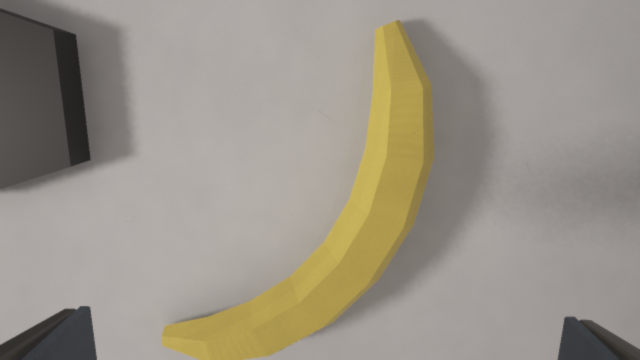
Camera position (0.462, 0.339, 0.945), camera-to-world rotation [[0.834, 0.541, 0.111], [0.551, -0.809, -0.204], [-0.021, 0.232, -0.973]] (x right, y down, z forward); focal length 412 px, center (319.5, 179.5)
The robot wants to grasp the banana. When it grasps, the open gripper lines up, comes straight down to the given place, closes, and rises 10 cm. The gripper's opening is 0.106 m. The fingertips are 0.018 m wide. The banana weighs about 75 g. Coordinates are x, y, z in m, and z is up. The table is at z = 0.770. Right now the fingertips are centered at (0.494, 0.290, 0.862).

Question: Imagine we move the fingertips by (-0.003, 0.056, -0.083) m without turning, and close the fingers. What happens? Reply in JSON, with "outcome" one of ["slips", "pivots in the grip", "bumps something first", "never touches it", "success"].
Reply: {"outcome": "success"}

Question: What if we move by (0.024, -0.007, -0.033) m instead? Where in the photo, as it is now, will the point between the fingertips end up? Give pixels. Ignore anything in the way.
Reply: (376, 331)

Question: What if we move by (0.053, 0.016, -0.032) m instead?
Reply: (494, 329)

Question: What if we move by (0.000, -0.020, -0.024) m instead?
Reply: (287, 343)
